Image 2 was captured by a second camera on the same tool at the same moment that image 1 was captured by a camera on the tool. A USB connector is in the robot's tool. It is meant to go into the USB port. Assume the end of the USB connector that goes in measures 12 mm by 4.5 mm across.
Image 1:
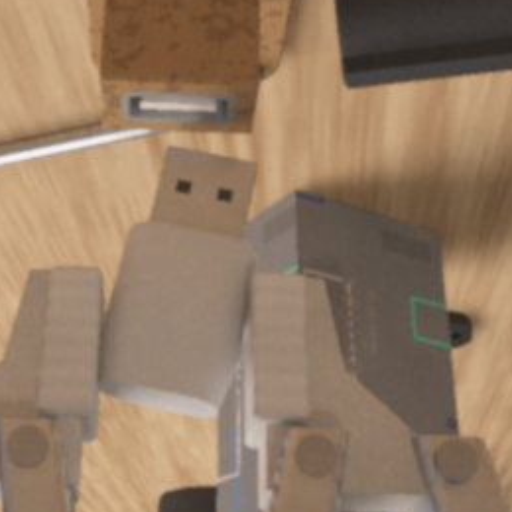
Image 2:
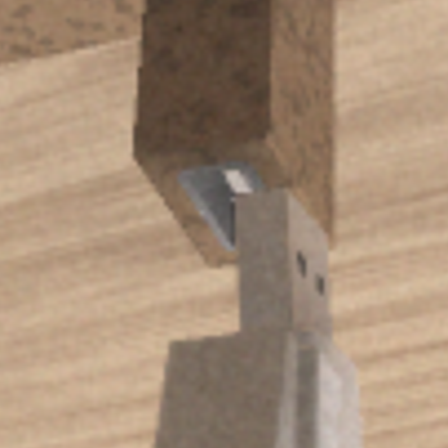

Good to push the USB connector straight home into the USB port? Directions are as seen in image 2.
No. Swing the USB connector's tail end 4° left and 10° towards the camera, pivoting on its leading end. Move the USB connector 4 mm left and 6 mm away from the camera. Then guide it straight in.
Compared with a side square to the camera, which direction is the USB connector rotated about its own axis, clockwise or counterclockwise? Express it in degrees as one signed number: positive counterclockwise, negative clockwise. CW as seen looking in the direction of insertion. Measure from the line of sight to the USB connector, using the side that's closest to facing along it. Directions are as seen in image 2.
17
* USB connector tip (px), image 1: [212, 161]
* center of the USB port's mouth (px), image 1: [178, 108]
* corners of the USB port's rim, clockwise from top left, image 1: [128, 95], [229, 99], [226, 120], [129, 116]
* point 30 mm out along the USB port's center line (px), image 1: [171, 330]
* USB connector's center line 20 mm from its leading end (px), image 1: [179, 301]
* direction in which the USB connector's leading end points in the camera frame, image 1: [0.21, -0.86, 0.46]
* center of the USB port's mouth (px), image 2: [237, 208]
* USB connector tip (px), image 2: [281, 214]
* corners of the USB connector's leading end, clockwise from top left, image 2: [232, 193], [285, 184], [327, 233], [277, 241]
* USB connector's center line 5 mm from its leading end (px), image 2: [284, 270]
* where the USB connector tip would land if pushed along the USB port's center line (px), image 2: [282, 170]
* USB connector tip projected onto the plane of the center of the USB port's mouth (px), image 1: [212, 132]
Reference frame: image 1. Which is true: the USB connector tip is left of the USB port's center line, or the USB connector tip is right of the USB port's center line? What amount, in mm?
5 mm right
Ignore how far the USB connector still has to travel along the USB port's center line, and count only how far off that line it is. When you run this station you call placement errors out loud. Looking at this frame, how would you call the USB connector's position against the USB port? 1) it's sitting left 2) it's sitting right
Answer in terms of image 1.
2
